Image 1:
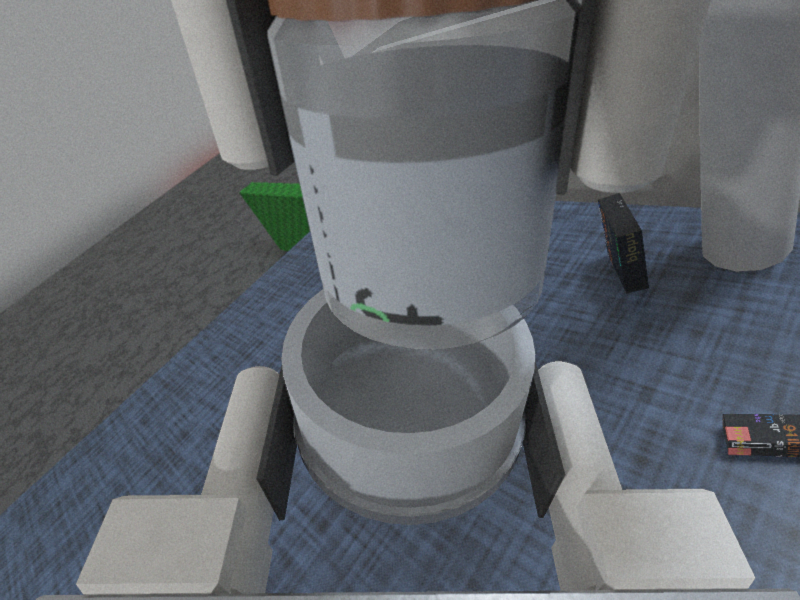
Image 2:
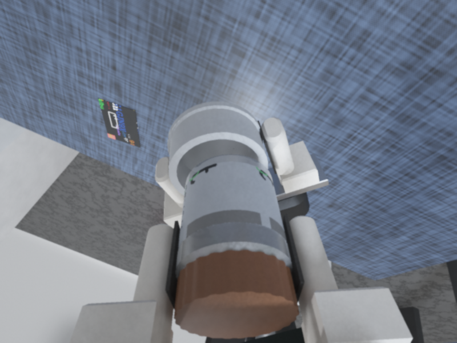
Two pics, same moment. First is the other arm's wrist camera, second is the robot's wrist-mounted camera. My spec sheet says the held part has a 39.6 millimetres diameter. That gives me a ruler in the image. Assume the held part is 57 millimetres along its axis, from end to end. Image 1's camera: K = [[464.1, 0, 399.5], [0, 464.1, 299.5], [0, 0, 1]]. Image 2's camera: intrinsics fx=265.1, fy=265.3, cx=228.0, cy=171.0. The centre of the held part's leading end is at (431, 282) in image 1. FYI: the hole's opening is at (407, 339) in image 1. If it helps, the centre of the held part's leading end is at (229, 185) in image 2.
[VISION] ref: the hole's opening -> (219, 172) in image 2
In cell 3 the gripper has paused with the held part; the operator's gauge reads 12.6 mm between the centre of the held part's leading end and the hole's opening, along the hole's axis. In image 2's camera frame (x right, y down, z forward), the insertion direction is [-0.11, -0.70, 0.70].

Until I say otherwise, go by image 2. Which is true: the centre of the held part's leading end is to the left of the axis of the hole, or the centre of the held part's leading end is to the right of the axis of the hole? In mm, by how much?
Right, 4 mm
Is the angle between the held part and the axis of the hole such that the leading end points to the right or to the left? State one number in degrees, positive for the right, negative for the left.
4
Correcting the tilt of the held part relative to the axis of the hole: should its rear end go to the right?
Yes
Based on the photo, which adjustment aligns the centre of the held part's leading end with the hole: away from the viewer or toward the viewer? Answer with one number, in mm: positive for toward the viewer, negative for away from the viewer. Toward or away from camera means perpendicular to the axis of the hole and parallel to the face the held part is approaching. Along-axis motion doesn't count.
-4
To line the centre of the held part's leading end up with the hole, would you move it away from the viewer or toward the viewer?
Away
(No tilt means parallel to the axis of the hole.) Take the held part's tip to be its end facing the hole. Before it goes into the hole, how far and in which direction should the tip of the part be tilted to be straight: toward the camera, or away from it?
3° toward the camera
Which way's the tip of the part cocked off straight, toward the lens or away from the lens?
Away
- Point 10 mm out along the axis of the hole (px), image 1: (406, 303)
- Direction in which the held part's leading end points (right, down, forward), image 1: [0.08, 0.79, 0.61]
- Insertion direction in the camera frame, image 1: [0.02, 0.74, 0.67]
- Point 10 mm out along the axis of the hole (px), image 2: (221, 187)
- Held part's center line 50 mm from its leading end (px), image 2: (235, 295)
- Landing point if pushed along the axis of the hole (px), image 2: (226, 166)
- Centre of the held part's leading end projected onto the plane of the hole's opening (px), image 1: (430, 330)
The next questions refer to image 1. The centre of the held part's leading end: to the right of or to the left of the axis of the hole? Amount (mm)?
Right, 5 mm
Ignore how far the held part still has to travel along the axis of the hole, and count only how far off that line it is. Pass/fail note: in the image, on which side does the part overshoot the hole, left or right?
Right
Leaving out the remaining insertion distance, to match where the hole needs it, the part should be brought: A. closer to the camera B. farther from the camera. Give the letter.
A
